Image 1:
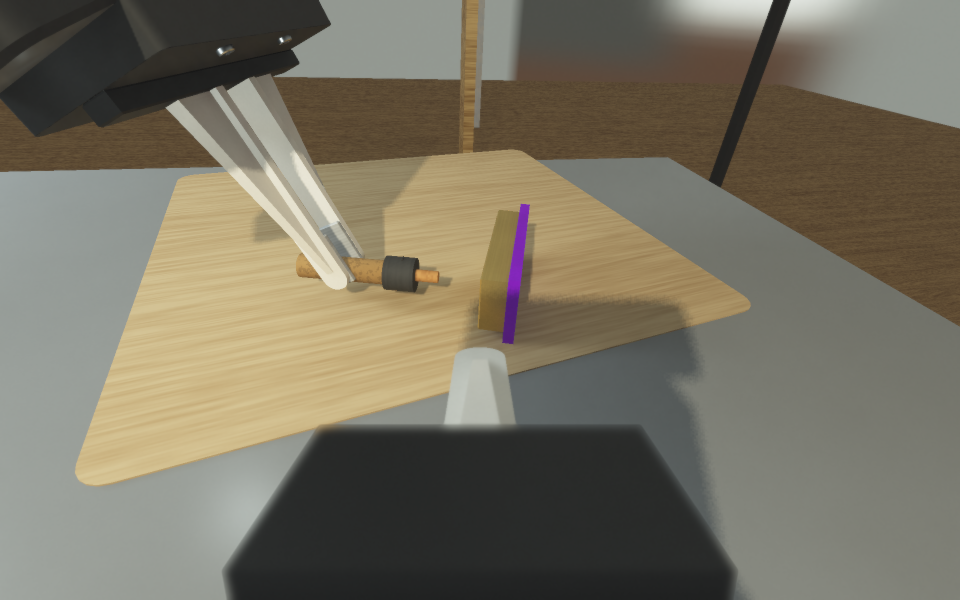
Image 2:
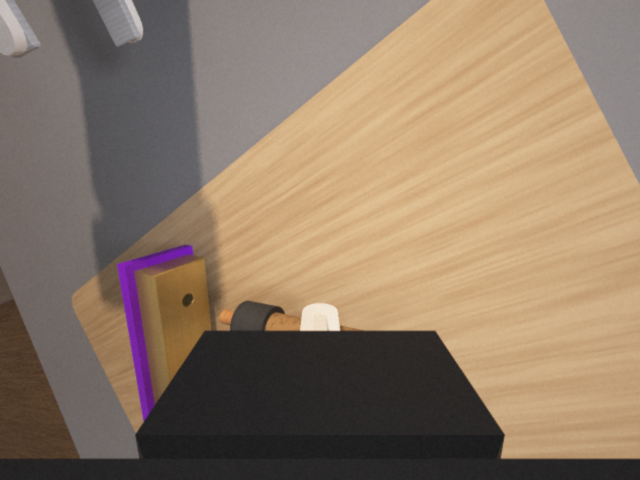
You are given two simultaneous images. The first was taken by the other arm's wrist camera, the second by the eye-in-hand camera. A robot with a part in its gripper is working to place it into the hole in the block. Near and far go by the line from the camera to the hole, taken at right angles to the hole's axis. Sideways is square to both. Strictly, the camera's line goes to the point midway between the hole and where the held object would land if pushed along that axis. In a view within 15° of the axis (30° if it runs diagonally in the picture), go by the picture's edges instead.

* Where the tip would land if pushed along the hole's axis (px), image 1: (484, 282)
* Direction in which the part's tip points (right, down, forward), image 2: [-0.89, -0.07, 0.45]
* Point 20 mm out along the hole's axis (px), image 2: (227, 311)
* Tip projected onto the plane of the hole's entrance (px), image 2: (186, 305)
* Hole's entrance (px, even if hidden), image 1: (483, 286)
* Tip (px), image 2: (224, 316)
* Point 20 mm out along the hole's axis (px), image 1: (435, 281)
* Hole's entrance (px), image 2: (188, 300)

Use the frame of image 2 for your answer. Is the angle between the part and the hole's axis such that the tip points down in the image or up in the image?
Down

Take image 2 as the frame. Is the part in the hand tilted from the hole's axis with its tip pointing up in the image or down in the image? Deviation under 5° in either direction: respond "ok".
ok
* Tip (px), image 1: (438, 277)

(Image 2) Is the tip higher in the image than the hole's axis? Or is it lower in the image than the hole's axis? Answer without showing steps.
Lower

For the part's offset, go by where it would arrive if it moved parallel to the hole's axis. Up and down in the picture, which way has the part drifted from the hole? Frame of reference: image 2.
Down
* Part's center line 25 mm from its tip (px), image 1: (379, 271)
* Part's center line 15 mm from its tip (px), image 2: (257, 324)

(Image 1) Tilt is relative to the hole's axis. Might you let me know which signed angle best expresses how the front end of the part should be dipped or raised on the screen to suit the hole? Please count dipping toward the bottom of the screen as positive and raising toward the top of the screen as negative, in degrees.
+2°
